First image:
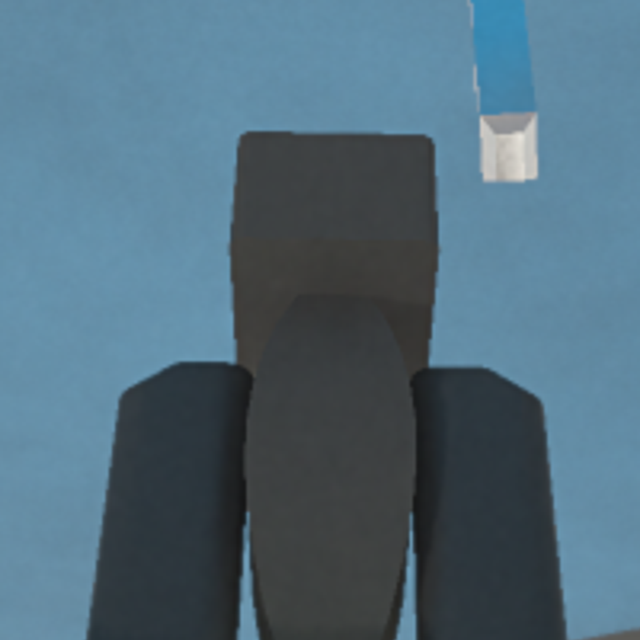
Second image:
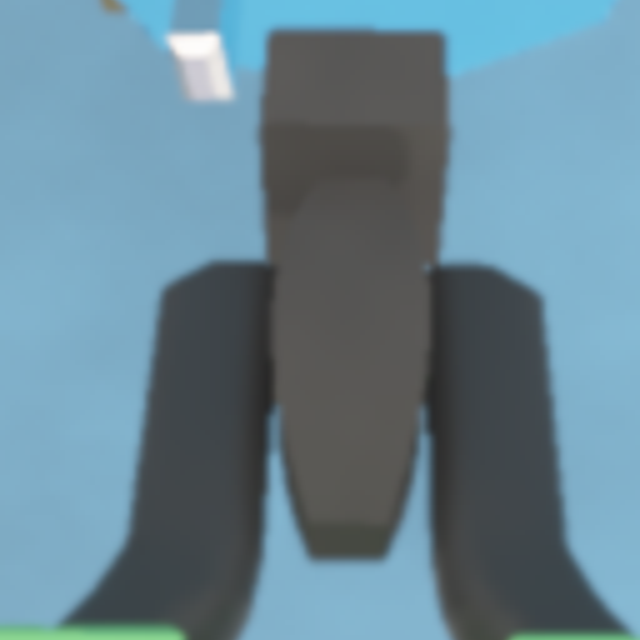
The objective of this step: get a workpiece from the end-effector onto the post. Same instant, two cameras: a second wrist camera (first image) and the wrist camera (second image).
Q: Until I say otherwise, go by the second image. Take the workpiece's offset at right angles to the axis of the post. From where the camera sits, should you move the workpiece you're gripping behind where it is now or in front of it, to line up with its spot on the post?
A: Behind
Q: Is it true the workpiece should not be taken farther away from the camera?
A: No
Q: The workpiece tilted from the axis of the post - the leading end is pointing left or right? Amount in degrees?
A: 0°
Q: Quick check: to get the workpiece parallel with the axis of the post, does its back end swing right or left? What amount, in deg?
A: 0°
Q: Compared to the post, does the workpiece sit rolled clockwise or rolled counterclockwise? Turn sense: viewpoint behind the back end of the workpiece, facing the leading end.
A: Clockwise
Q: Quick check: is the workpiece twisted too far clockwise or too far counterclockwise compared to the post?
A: clockwise
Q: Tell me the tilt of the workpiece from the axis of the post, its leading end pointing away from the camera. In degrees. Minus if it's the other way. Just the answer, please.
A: -1
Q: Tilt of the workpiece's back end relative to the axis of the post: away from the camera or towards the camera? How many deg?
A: 1° away
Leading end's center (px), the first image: [335, 210]
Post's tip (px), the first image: [509, 157]
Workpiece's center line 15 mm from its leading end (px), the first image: [331, 403]
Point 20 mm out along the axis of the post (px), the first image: [534, 417]
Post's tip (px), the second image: [199, 77]
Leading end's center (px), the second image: [355, 101]
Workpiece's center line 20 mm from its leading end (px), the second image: [351, 345]
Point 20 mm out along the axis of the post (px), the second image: [168, 303]
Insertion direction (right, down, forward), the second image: [0.01, -0.69, 0.73]
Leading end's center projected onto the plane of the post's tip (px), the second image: [356, 66]
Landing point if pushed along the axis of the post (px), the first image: [335, 169]
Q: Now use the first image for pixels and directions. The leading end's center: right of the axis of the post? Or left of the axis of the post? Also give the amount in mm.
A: 12 mm left
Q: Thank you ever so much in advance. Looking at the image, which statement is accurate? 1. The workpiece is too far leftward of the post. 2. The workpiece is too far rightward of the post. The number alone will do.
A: 1
